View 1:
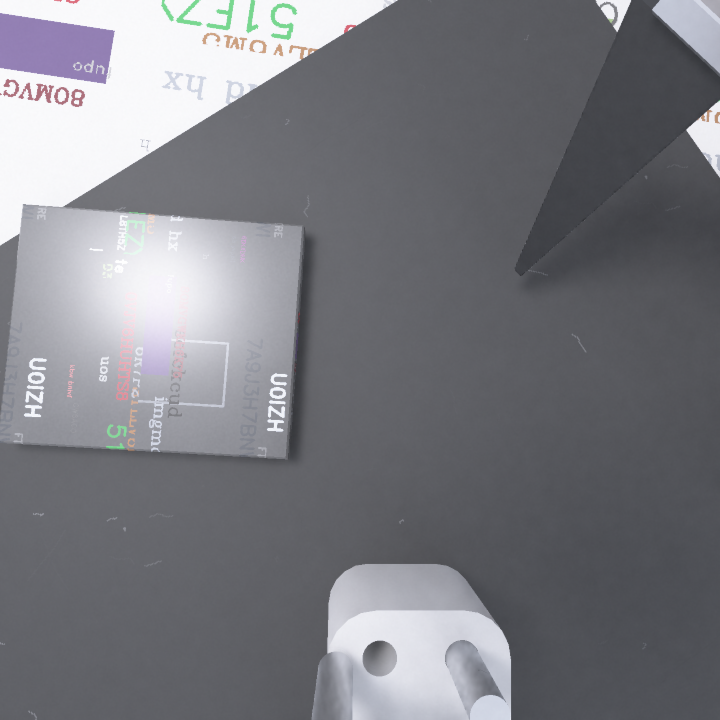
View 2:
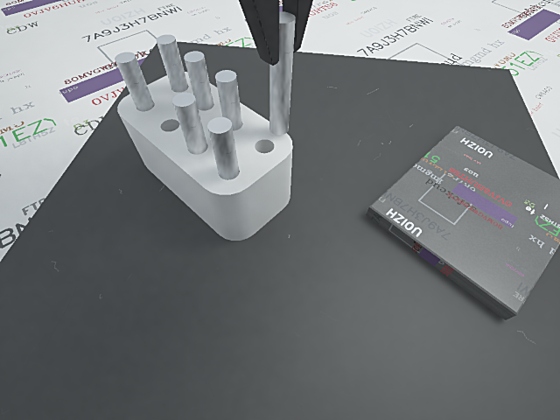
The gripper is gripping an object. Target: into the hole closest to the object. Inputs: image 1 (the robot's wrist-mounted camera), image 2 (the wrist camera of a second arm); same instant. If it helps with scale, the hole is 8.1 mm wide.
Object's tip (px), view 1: (335, 669)
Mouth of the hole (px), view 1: (379, 658)
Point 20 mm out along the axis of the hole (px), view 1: (388, 708)
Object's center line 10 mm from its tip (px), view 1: (333, 693)
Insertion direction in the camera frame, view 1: [-0.05, 0.06, 1.00]
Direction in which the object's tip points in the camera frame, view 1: [-0.01, 0.06, 1.00]
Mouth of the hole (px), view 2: (264, 146)
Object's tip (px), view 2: (279, 129)
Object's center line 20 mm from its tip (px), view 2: (280, 85)
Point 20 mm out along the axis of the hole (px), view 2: (262, 105)
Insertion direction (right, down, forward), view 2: [0.00, 0.57, 0.82]
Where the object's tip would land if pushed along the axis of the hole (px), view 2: (279, 132)
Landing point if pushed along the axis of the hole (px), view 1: (335, 665)
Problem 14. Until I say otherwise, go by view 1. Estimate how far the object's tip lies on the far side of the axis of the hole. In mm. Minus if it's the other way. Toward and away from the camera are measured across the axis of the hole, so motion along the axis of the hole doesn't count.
0.5
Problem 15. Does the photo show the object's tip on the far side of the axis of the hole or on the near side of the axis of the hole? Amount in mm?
0.5 mm to the far side
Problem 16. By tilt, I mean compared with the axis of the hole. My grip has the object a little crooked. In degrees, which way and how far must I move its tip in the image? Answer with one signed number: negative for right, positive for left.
2°
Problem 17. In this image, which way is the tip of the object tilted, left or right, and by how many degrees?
Right, 2 degrees
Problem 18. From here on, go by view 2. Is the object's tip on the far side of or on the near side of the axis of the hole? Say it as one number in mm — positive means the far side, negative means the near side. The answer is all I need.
8.3
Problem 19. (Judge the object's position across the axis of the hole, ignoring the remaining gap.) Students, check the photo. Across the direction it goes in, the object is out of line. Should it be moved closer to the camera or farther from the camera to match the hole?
Closer
